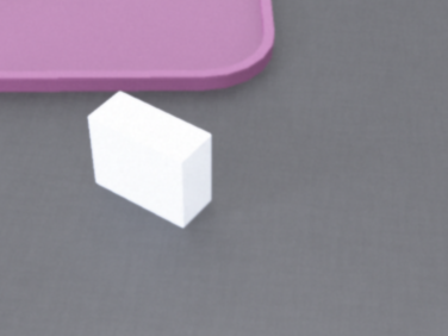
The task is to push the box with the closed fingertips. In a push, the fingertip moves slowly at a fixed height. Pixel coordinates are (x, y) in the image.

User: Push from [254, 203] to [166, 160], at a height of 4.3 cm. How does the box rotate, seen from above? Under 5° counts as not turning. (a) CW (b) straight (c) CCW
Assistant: a
